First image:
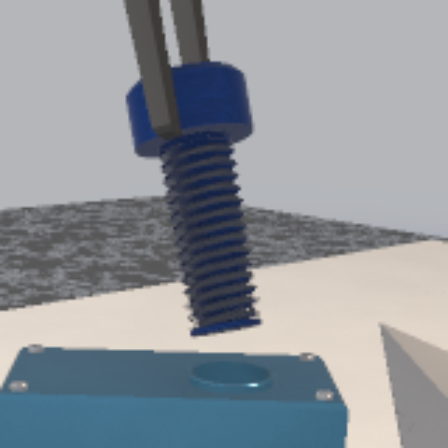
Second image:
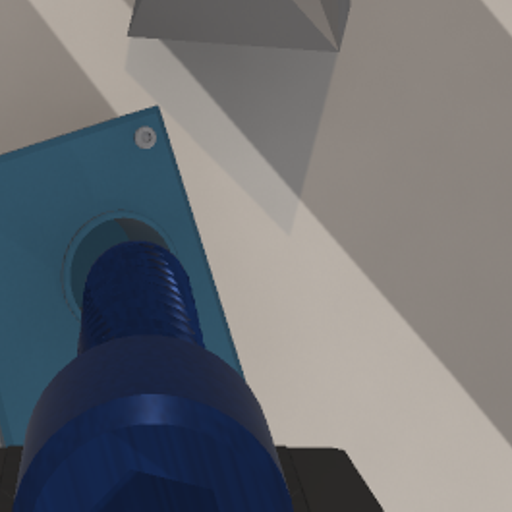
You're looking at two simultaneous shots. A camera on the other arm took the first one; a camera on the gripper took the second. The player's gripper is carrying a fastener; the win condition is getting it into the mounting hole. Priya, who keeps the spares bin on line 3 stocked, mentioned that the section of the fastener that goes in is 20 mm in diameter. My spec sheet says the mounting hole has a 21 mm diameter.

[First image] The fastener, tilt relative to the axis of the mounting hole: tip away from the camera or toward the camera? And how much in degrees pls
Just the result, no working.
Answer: toward, 16°
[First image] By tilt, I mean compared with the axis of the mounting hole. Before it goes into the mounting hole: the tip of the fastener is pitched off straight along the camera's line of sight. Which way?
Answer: Toward the lens
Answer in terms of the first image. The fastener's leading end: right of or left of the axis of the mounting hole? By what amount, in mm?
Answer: left, 2 mm
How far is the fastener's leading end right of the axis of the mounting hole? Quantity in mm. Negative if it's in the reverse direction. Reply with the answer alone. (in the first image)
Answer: -2
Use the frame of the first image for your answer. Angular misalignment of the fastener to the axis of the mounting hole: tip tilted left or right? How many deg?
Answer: right, 13°
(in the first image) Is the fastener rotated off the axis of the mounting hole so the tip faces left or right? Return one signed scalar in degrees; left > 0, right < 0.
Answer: -13
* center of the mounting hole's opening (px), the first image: (231, 372)
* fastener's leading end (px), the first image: (226, 330)
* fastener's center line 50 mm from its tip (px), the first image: (193, 136)
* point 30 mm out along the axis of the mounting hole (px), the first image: (237, 257)
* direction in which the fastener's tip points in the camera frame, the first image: [0.17, 0.98, 0.09]
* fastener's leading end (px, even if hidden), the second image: (137, 291)
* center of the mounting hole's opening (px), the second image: (123, 274)
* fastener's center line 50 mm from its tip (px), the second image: (148, 466)
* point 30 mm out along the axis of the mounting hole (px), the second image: (166, 294)
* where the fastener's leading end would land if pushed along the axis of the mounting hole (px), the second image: (122, 284)
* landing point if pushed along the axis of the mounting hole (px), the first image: (224, 371)
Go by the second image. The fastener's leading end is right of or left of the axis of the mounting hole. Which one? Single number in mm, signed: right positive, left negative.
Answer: 0
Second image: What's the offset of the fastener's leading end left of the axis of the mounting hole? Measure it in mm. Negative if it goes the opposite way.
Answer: 0
